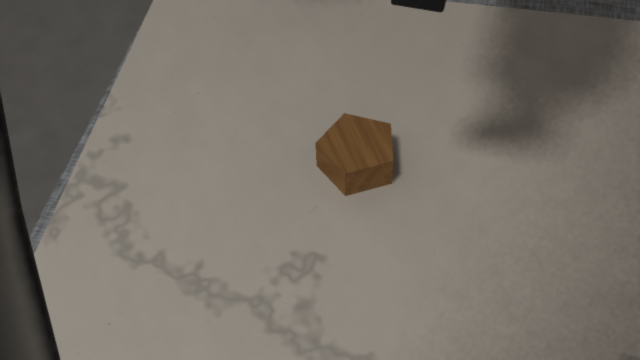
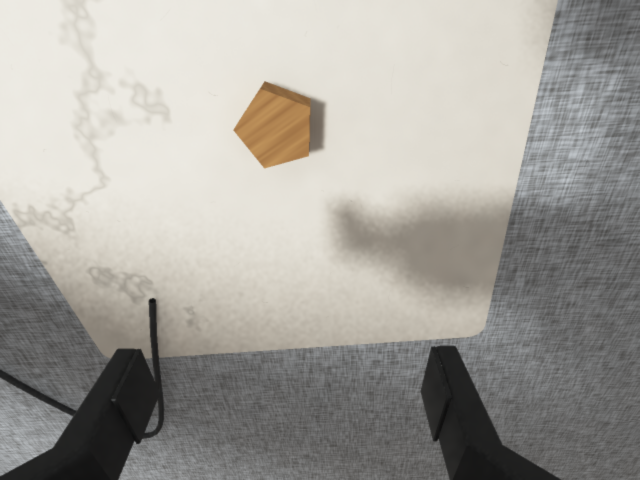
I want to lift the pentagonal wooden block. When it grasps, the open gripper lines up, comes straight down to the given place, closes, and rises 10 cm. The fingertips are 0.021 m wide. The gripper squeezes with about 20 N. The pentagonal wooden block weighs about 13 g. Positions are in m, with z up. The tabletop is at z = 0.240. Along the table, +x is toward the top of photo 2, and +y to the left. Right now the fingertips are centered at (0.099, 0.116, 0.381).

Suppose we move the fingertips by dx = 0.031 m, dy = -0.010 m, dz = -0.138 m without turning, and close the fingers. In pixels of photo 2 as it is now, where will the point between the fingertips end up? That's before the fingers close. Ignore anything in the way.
(321, 121)

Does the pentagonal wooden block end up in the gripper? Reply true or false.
false
